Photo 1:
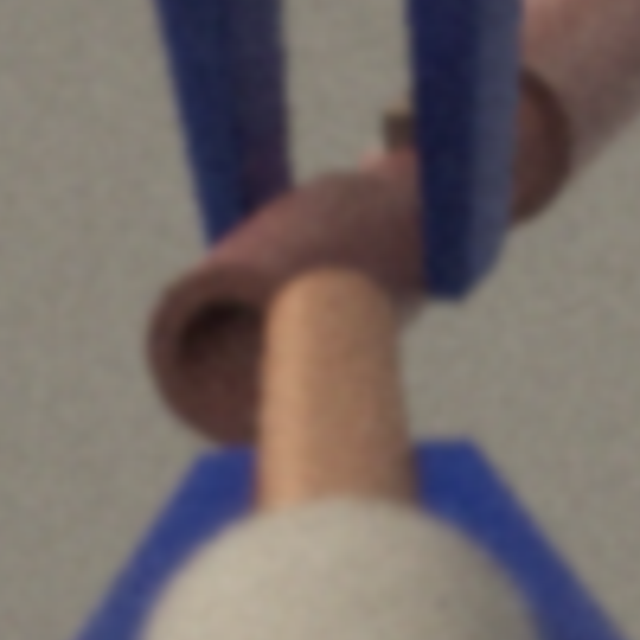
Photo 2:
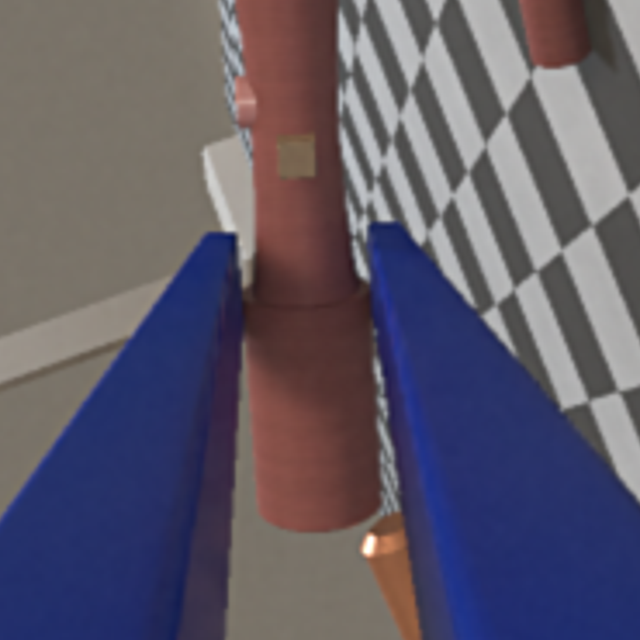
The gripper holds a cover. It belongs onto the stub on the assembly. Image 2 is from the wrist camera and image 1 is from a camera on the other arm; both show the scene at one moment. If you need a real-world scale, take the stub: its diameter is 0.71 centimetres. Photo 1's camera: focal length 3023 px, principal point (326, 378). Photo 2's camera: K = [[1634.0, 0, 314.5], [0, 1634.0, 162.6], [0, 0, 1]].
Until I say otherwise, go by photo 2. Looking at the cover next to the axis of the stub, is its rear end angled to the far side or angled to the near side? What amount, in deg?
Near side, 7°

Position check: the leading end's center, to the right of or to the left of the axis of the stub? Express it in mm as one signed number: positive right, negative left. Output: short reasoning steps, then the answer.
Leading end at (320, 506), stub at (394, 522)
Gap along the axis ≈ 3.2 mm
Pushed straight on, it lands at (334, 537)
Its miss has a component of 60.3 px left
Scale that way ≈ 11.25 px/mm
Offset = 60.3 / 11.25 = 5.4 mm
So: -5.4

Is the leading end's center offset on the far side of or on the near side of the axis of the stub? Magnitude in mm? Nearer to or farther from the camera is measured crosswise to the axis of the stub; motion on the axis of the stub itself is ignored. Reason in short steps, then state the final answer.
Photo 2: leading end at (320, 506), stub at (394, 522)
Photo 1: leading end at (234, 360), stub at (333, 329)
Let g be the gap along the axis, d the offset away from photo 2's camera, and s the offset to the right in photo 2
s ≈ -5.4 mm
In photo 2 it looks 4.0 mm out along the axis: 0.94 g + 0.35 d + 0.01 s = 4.0
In photo 1 it looks -1.6 mm out along the axis: 0.23 g - 0.97 d - 0.1 s = -1.6
Solving: g = 3.2 mm, d = 3.0 mm
So: Far side, 3.0 mm

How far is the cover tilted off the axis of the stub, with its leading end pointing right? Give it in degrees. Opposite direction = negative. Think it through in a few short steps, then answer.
Leading end at (320, 506)
30 mm back along its center line: (299, 181)
If it were straight, that would be at (182, 203)
The difference has a component of 114.4 px right
At about 11.61 px/mm, that's 114.4 / 11.61 = 9.9 mm
Its rear end leans asin(9.9 / 30) = 19° that way, so its leading end points left
So: -19
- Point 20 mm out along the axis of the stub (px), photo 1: (331, 256)
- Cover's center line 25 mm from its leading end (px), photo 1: (375, 236)
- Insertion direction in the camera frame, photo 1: [0.00, 0.24, -0.97]
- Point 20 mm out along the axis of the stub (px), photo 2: (303, 320)
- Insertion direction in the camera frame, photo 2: [0.40, 0.91, 0.14]
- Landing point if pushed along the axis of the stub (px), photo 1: (232, 373)
